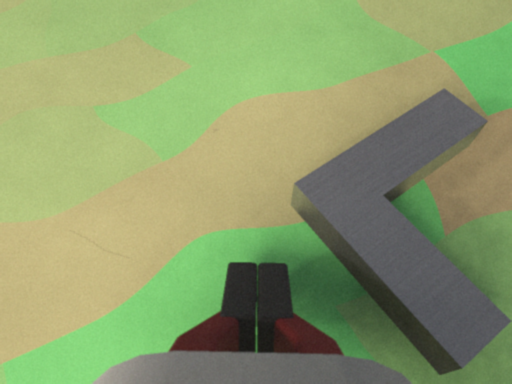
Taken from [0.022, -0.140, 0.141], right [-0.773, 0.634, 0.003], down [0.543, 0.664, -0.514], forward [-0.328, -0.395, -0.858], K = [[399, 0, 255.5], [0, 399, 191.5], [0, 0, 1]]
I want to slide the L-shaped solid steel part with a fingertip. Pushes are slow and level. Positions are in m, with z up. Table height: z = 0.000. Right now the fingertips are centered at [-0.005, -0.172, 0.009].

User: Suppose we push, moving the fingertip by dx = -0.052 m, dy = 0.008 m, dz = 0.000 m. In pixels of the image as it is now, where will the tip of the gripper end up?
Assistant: [377, 214]

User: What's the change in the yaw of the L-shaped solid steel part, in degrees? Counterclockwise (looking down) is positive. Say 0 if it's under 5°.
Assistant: 0
